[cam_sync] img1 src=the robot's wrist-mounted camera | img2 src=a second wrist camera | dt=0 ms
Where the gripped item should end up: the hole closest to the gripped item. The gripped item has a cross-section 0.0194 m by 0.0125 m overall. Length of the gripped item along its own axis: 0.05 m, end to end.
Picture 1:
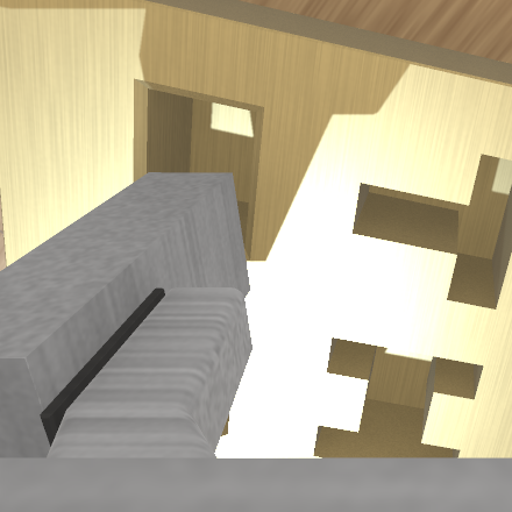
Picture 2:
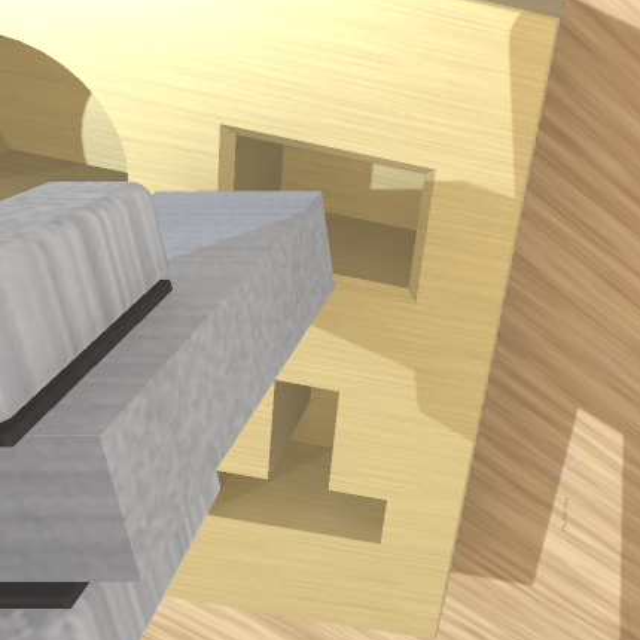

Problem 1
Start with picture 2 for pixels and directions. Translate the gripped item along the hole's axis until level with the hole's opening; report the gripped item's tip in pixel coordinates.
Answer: (260, 227)
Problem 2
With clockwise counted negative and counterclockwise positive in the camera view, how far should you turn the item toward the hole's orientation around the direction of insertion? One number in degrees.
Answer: -12.6°
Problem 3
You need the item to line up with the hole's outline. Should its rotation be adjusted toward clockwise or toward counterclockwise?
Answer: It should be adjusted toward clockwise.
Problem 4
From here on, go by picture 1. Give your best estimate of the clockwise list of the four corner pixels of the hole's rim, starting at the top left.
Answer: (143, 90), (254, 114), (242, 251), (141, 231)
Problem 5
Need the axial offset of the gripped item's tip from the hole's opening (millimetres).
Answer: 4
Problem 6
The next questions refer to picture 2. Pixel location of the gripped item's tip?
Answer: (248, 240)
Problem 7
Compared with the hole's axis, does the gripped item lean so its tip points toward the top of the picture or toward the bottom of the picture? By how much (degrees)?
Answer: 1.1 degrees down
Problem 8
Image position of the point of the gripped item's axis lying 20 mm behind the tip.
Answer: (174, 314)
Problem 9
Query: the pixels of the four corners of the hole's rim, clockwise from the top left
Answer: (231, 137), (422, 177), (406, 293), (226, 257)
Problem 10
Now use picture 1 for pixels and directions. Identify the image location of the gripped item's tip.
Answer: (201, 233)
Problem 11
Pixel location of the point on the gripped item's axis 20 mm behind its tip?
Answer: (142, 292)
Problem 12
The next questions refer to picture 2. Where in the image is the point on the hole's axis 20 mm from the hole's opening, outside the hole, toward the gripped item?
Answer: (267, 288)
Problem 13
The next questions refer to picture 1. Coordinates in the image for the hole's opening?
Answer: (195, 175)
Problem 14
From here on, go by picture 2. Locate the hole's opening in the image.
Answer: (322, 218)
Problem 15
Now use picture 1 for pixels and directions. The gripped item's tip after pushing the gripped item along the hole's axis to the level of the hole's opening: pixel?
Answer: (211, 222)
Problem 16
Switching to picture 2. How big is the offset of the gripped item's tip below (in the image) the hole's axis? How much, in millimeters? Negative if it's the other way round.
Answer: +1
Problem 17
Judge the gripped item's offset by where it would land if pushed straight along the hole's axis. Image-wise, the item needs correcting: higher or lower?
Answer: Higher
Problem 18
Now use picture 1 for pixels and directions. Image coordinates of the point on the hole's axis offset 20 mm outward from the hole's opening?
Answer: (138, 223)
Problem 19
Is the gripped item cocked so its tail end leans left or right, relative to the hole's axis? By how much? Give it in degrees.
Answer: 1.1 degrees left
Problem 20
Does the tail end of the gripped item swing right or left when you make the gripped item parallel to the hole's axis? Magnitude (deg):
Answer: 1.1 degrees right
